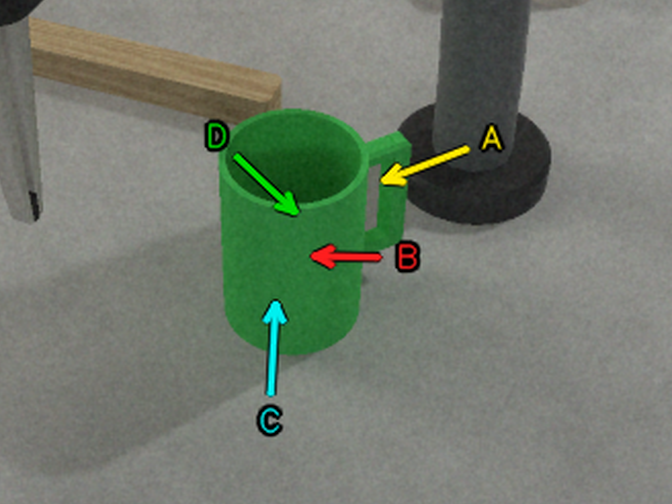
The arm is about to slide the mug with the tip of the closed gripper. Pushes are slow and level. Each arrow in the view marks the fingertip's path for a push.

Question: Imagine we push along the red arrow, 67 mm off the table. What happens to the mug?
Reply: It slides, and turns clockwise by about 20° (seen from above).
